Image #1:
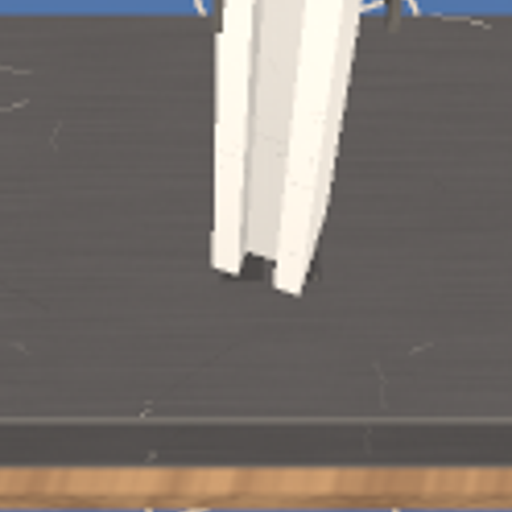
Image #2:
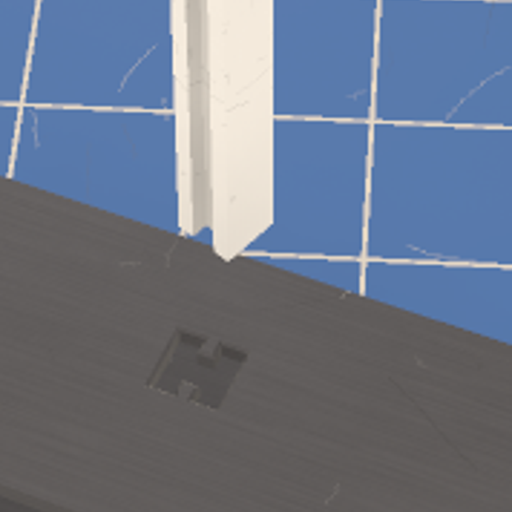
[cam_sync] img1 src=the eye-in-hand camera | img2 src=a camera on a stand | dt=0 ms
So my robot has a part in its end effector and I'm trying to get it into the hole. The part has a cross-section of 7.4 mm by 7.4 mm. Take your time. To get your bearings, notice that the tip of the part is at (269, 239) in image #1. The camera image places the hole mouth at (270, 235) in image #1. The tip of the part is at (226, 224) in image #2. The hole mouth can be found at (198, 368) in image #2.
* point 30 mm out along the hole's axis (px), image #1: (283, 108)
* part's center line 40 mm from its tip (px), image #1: (290, 33)
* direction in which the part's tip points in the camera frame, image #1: [0.00, 0.50, 0.87]
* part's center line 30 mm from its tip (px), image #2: (222, 38)
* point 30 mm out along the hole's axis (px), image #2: (192, 195)
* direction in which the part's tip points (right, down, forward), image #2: [0.00, 0.71, 0.70]
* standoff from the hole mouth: 18 mm
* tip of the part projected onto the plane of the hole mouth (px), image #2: (228, 326)
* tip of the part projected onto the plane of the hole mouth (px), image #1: (263, 305)
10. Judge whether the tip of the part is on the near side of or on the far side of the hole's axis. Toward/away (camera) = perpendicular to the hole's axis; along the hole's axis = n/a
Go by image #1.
near side
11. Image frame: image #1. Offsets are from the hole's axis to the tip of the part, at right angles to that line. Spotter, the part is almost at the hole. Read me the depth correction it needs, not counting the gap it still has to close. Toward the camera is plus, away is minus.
-7 mm
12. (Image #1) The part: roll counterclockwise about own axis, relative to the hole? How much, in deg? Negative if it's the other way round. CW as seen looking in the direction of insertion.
-19
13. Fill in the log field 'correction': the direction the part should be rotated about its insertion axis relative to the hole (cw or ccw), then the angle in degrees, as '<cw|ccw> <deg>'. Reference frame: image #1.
ccw 19
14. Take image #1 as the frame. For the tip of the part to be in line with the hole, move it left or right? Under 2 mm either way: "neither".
neither
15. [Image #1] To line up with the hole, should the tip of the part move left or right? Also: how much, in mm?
0 mm
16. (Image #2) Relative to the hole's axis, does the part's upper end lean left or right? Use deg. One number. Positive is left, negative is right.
0
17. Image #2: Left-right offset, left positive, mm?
-4 mm
